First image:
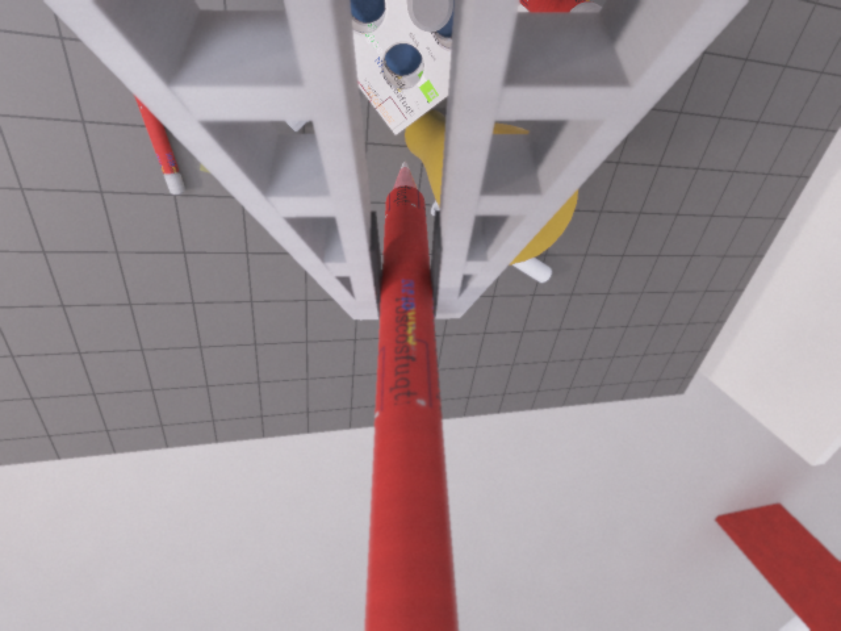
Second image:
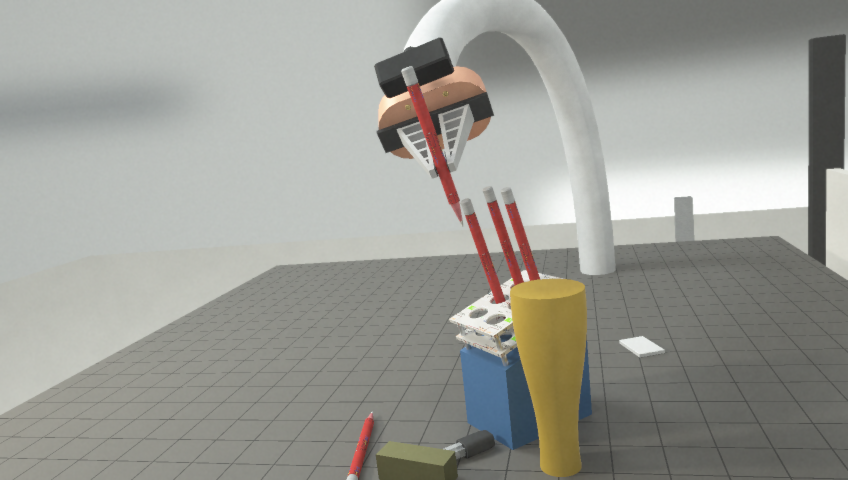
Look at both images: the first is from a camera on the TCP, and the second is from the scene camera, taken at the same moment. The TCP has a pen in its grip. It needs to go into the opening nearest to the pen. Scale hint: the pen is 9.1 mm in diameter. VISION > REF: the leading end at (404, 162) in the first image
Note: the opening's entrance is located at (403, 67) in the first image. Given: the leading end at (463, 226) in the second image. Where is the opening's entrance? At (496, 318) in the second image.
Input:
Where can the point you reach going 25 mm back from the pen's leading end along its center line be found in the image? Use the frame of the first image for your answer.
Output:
(405, 210)

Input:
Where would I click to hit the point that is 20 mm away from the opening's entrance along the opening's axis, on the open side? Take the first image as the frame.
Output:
(403, 82)

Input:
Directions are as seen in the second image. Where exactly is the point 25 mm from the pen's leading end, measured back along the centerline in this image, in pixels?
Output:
(453, 198)

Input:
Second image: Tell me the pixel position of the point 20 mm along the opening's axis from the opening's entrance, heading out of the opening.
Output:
(488, 298)

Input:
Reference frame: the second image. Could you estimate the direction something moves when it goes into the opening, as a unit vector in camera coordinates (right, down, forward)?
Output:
[0.34, 0.89, 0.31]

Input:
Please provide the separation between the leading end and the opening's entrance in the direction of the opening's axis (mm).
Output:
87.3

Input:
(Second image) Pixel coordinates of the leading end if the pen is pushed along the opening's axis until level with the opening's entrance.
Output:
(496, 319)

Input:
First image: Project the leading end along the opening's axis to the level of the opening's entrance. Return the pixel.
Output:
(403, 70)

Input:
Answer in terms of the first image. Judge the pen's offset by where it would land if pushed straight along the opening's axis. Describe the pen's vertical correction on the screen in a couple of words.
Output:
Move it up

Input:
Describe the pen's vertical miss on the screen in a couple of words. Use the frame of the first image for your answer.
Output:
Too far down
